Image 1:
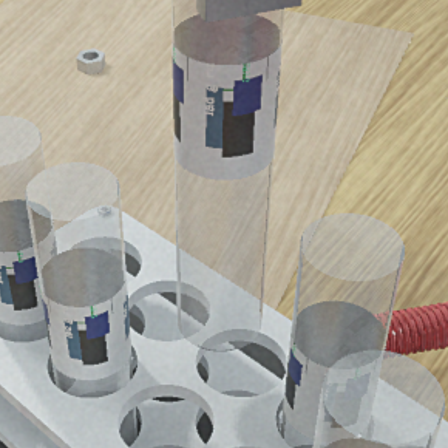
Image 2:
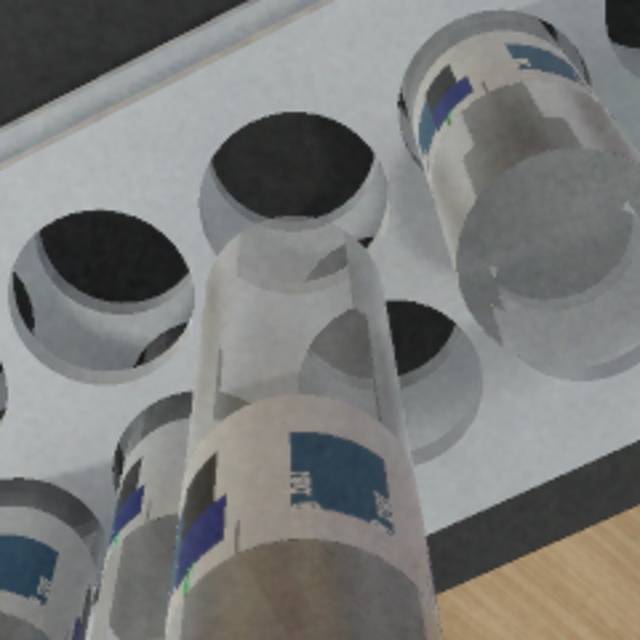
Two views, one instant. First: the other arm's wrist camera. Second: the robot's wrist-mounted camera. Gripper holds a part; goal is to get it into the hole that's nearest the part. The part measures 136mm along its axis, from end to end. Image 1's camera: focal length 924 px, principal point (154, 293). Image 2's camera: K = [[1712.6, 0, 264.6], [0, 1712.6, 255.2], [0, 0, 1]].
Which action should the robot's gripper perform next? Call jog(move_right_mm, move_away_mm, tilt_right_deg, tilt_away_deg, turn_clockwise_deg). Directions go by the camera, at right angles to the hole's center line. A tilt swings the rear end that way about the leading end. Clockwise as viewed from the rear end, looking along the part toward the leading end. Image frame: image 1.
jog(7.8, 2.9, 0, 0, 0)
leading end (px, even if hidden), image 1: (219, 322)
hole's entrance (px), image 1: (241, 361)
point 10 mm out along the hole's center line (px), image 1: (242, 342)
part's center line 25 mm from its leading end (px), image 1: (220, 265)
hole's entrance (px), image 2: (294, 204)
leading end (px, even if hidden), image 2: (294, 298)
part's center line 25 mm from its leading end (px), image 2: (295, 361)
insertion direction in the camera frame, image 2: [0.01, -0.32, 0.95]
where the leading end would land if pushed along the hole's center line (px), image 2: (292, 252)
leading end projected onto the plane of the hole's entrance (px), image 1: (218, 367)
